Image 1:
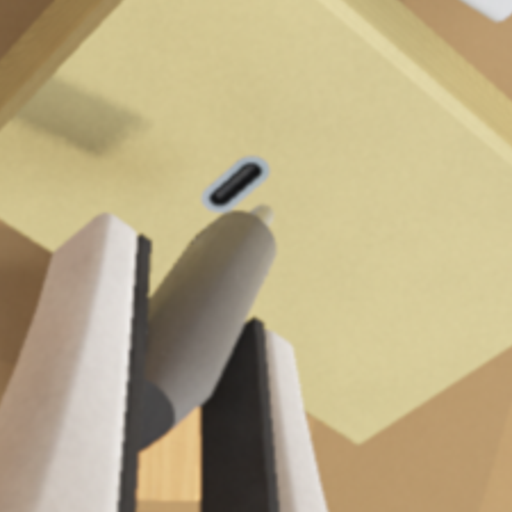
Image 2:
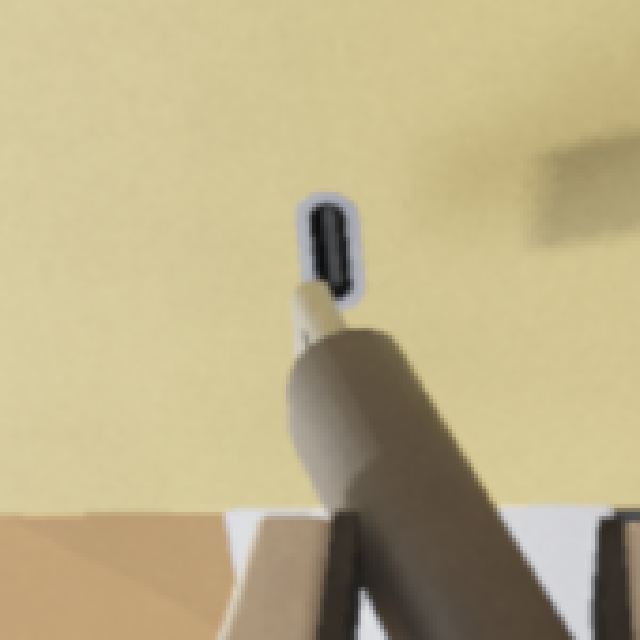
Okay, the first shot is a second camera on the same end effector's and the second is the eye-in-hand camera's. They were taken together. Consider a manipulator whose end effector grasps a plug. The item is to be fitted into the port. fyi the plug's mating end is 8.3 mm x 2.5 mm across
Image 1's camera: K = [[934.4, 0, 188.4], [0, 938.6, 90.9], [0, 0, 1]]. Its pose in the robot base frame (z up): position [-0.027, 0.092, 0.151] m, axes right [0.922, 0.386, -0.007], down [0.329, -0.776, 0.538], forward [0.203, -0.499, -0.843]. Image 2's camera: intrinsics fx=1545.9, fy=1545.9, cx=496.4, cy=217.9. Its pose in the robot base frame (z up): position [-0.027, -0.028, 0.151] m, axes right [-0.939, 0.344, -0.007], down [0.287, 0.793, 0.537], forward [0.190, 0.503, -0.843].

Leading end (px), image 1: [245, 227]
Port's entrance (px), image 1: [235, 184]
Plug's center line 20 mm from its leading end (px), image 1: [202, 301]
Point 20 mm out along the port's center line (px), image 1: [241, 300]
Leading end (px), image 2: [309, 327]
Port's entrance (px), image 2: [330, 252]
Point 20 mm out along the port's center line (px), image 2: [299, 432]
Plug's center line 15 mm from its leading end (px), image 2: [386, 470]
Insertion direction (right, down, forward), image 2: [0.01, -0.54, 0.84]
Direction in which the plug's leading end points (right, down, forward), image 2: [-0.40, -0.53, 0.75]
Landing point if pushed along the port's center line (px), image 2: [322, 260]
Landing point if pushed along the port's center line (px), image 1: [243, 184]
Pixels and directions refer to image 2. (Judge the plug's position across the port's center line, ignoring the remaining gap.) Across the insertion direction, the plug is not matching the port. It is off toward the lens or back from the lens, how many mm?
Back from the lens, 0.8 mm.
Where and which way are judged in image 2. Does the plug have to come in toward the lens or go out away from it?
in
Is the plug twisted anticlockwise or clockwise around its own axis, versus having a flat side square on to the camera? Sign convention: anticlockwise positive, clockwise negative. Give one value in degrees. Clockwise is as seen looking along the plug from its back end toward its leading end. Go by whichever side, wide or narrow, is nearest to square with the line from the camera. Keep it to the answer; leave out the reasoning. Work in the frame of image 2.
-19
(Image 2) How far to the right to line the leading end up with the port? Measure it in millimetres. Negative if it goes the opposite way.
0.5
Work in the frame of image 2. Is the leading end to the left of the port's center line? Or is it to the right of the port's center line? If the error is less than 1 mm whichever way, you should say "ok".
ok
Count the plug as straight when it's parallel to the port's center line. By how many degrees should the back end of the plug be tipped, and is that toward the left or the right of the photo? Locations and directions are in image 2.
24°, toward the left.
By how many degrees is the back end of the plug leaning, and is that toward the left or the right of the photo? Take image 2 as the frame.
24°, toward the right.
